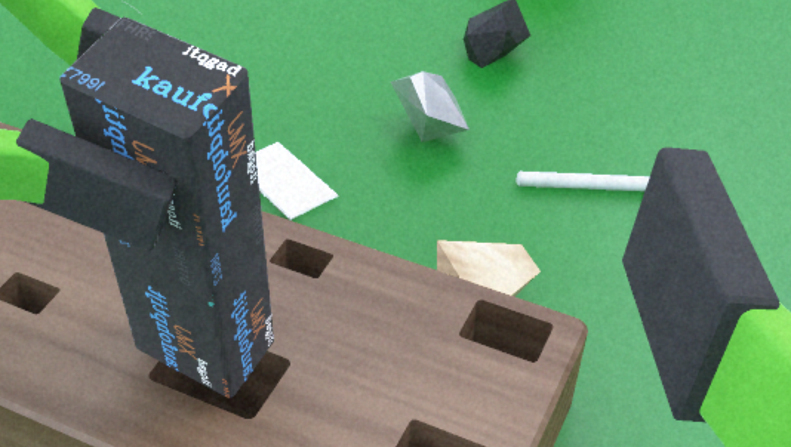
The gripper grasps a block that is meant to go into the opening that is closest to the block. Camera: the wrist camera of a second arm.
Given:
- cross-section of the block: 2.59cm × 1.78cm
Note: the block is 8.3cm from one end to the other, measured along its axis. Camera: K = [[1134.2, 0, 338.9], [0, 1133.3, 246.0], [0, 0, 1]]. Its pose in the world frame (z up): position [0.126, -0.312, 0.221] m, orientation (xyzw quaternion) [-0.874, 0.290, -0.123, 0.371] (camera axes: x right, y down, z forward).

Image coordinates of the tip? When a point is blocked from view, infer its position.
(205, 344)
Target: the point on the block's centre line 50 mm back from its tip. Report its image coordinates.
(177, 200)
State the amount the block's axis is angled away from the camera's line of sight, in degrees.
32.5°
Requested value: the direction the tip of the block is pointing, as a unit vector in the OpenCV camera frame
[0.01, 0.60, 0.80]
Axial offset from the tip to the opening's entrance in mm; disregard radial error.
4.8 mm
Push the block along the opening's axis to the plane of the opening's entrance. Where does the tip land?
(206, 358)
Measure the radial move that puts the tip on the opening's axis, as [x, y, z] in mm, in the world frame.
[0.6, -4.3, 0.0]
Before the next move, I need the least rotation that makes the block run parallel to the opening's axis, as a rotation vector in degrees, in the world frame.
[-7, 6, 0]
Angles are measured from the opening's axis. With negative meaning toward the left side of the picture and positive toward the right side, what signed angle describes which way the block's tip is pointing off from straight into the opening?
+1.9°
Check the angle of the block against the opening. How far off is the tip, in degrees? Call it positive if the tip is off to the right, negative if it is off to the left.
+1.9°
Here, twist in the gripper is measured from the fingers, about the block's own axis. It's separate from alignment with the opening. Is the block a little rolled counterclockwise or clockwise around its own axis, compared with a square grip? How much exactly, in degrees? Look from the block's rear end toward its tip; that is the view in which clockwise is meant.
clockwise, 16.1°
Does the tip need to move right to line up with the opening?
yes
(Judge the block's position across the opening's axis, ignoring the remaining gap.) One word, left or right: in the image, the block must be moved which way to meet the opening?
right
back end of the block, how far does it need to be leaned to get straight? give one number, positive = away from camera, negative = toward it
+9.1°
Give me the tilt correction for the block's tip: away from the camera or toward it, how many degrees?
Toward the camera, 9.1°
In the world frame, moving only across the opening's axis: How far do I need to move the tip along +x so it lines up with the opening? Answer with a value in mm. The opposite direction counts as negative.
+0.6
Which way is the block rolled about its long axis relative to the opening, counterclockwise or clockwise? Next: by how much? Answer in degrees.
clockwise, 4.4°
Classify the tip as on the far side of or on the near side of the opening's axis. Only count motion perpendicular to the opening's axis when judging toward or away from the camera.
far side
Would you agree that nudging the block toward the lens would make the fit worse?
No
